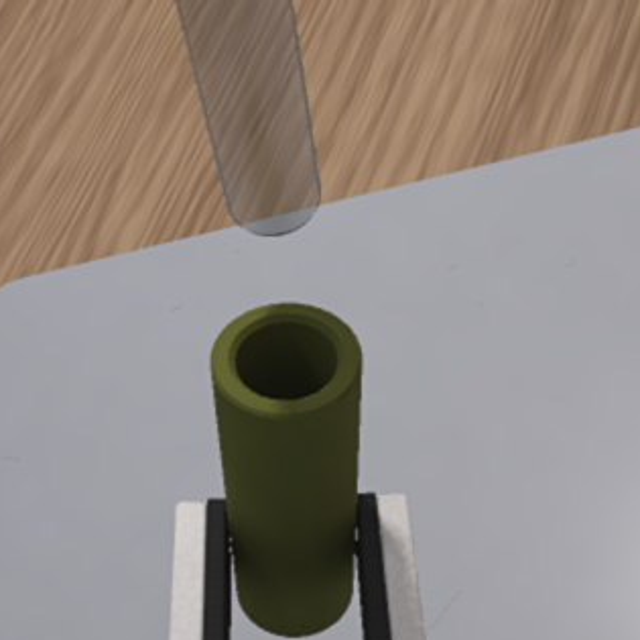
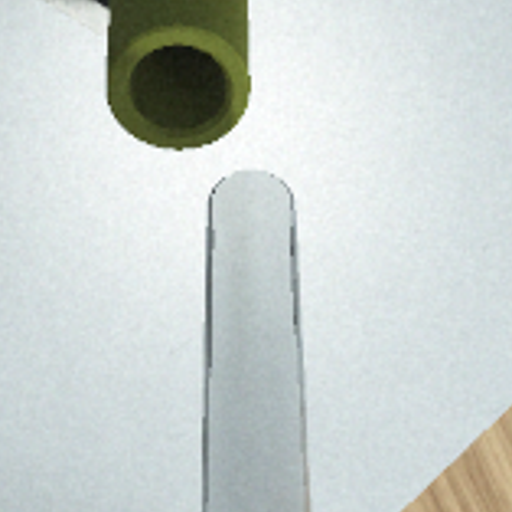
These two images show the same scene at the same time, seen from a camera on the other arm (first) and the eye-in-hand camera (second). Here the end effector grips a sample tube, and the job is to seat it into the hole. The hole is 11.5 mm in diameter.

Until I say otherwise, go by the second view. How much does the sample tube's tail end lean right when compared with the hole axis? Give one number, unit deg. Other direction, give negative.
-1
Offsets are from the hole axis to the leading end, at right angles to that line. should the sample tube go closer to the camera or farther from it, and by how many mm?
closer to the camera, 6.6 mm
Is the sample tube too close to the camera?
No.
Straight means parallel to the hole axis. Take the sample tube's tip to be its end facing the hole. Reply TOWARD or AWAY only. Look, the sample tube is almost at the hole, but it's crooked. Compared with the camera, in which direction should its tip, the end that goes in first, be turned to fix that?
TOWARD
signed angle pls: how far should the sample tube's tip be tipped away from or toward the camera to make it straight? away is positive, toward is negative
-9°
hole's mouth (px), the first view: (286, 356)
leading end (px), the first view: (275, 203)
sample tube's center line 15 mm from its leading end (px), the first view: (253, 96)
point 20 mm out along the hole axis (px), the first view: (280, 218)
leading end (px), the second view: (251, 205)
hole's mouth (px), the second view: (177, 91)
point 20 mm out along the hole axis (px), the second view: (176, 200)
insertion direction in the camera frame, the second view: [0.00, -0.77, 0.64]
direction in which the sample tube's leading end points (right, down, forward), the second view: [0.01, -0.66, 0.75]
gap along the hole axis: 12.5 mm
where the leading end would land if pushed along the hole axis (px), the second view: (249, 139)
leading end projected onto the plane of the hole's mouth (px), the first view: (278, 286)
